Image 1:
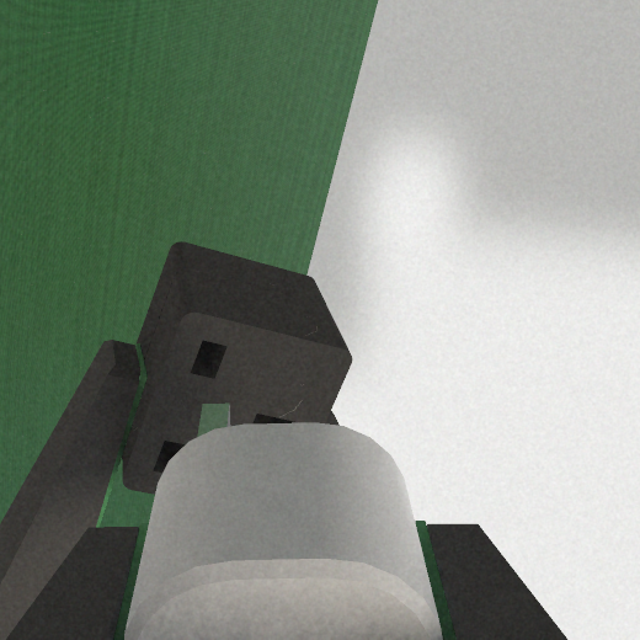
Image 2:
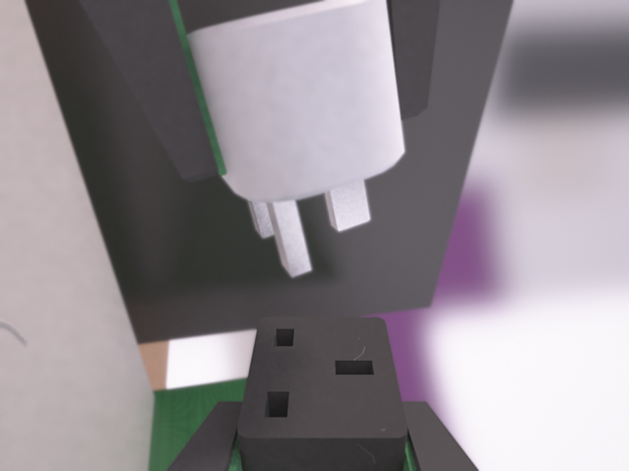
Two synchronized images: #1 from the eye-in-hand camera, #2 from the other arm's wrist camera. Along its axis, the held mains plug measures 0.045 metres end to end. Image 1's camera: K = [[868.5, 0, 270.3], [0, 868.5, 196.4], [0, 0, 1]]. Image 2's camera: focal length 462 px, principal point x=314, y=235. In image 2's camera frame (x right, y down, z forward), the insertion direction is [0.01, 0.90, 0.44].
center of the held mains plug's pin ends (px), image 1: x=282, y=482
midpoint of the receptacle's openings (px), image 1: x=237, y=420
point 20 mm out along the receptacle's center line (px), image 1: x=252, y=490
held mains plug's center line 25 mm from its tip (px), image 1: x=283, y=599
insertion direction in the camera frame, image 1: [-0.17, -0.34, 0.92]
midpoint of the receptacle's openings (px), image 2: x=321, y=367
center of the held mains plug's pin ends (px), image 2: x=320, y=235
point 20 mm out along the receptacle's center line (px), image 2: x=321, y=295
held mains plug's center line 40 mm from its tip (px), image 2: x=278, y=44
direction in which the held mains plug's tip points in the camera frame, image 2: [0.20, 0.89, 0.42]
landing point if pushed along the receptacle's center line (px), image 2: x=321, y=341
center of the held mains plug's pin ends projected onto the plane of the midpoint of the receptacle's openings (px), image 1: x=253, y=378

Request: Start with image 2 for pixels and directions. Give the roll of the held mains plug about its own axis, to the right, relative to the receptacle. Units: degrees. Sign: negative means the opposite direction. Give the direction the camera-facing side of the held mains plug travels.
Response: 22

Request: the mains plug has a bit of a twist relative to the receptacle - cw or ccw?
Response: ccw

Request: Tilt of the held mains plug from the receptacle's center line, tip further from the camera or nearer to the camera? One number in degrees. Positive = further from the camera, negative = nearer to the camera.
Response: -1

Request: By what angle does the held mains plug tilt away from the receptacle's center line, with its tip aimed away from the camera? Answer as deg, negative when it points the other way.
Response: -1

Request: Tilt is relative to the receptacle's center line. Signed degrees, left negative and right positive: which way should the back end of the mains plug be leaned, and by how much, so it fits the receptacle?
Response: +11°

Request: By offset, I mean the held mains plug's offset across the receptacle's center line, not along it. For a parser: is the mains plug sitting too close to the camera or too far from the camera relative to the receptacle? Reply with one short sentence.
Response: It is too far from the camera.

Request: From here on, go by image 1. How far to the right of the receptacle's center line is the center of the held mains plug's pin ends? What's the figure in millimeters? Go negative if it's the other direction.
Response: 4.8

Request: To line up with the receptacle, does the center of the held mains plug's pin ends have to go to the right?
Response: no

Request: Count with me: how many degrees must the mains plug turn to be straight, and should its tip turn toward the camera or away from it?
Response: 7 degrees, toward the camera.
